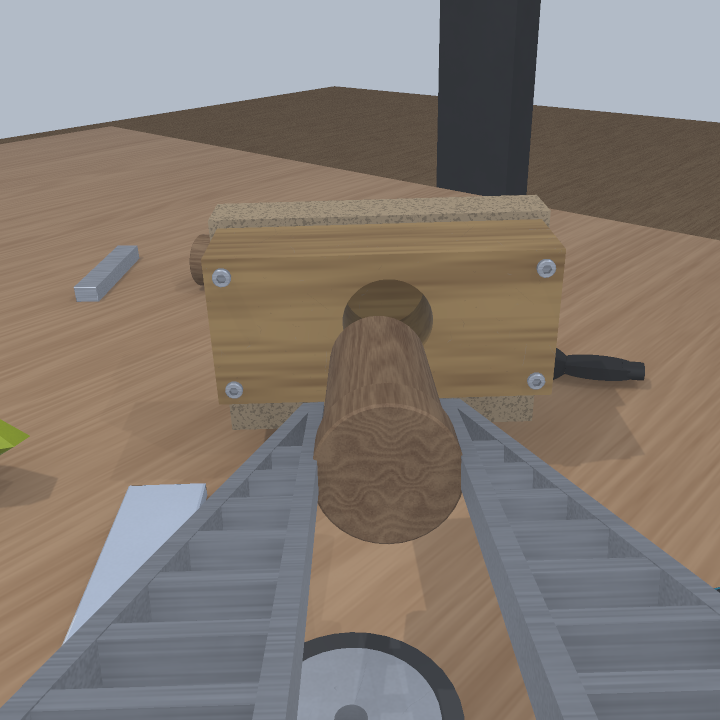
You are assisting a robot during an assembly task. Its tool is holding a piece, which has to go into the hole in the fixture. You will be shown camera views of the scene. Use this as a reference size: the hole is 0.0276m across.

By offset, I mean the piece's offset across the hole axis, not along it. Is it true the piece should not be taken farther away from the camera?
No

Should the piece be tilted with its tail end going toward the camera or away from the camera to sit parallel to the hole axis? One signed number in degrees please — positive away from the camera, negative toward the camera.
10

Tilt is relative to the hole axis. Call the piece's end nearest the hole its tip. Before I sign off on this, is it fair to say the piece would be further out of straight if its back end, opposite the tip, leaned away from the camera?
No

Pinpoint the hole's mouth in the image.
[387, 322]

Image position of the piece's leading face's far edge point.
[382, 407]

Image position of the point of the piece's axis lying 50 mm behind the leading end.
[384, 435]

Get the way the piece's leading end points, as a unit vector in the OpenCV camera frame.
[0.00, -0.29, 0.96]

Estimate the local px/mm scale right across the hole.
3.3

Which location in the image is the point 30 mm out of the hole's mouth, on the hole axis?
[393, 367]

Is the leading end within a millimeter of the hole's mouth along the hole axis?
no

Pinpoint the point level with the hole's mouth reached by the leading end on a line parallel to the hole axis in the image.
[374, 317]

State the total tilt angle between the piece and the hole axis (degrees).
10 degrees
